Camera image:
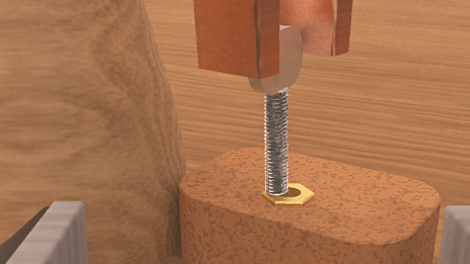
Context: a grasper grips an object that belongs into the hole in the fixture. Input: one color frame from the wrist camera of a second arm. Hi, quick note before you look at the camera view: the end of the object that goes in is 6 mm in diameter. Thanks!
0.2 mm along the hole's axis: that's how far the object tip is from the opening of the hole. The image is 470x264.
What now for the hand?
Move the object 3.0 mm right. Then guide it straight in.
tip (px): (276, 191)
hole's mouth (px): (288, 192)
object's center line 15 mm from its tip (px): (276, 136)
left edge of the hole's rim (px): (275, 191)
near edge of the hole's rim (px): (288, 197)
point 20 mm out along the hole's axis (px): (291, 117)
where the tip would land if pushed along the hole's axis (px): (276, 192)
